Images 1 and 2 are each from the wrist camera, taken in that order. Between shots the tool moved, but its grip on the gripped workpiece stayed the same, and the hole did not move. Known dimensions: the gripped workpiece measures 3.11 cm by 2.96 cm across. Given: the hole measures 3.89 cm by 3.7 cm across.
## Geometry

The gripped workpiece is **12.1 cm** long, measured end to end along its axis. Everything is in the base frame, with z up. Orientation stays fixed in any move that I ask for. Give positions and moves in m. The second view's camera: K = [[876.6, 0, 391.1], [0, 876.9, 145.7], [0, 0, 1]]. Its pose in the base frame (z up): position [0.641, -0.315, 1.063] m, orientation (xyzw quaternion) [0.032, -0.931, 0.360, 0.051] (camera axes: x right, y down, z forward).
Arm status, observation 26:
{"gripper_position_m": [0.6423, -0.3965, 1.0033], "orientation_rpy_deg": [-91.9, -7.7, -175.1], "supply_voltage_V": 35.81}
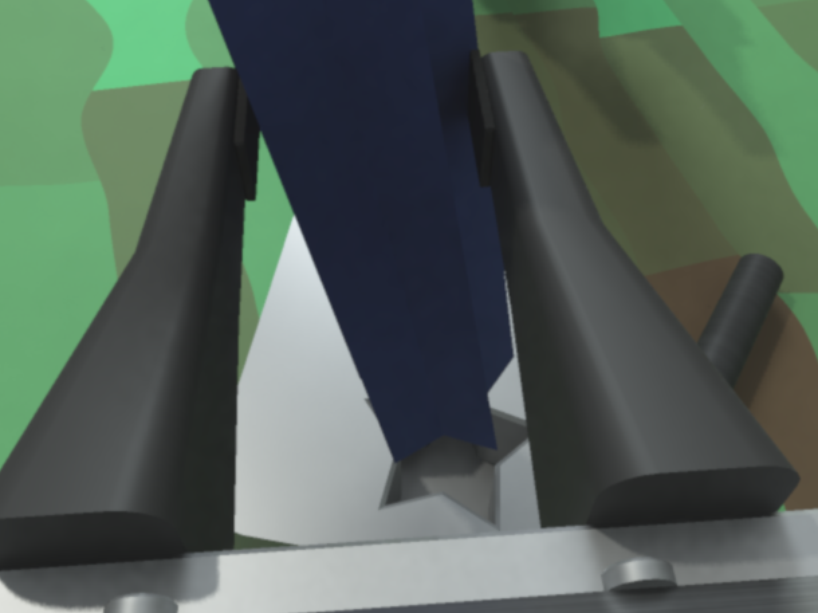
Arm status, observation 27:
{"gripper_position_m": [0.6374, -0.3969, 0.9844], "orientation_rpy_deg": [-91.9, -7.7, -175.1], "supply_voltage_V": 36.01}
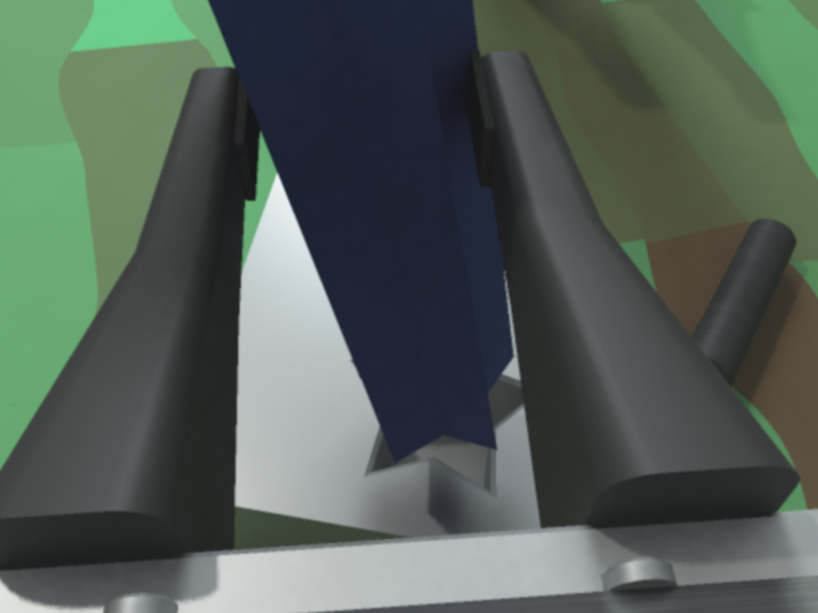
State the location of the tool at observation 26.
[0.6423, -0.3965, 1.0033]
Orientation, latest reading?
[-91.9, -7.7, -175.1]
